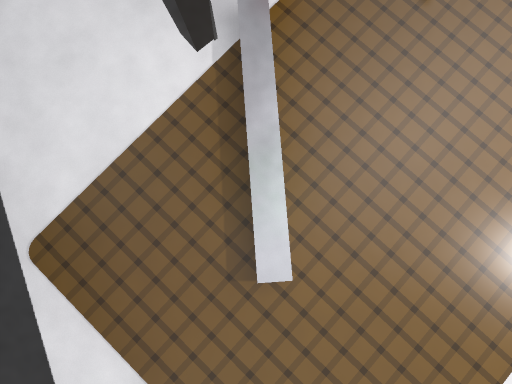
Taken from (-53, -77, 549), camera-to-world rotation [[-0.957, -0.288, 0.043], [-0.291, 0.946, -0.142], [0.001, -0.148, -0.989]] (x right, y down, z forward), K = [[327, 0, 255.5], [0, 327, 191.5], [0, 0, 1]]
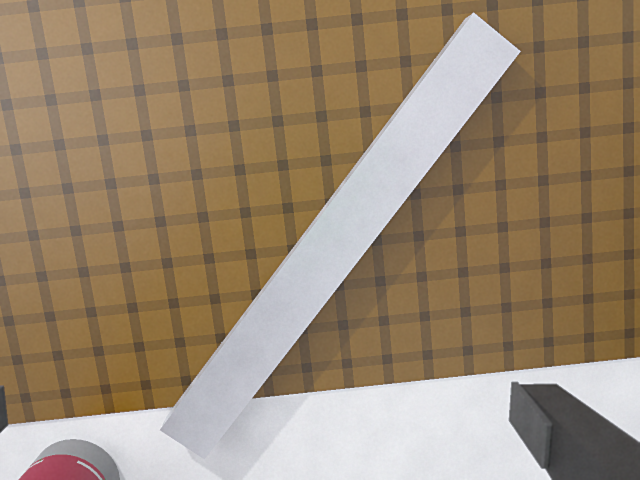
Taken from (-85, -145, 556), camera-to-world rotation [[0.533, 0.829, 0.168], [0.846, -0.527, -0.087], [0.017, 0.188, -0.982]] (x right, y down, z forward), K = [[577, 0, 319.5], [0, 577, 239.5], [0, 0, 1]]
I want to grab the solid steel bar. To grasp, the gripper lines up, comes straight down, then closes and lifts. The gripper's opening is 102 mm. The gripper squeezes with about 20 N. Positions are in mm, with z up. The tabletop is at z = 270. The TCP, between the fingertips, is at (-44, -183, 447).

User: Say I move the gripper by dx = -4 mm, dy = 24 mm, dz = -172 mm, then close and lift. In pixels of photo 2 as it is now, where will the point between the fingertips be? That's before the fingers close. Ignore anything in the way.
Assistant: (326, 208)

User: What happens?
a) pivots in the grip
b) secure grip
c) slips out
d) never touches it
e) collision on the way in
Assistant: a
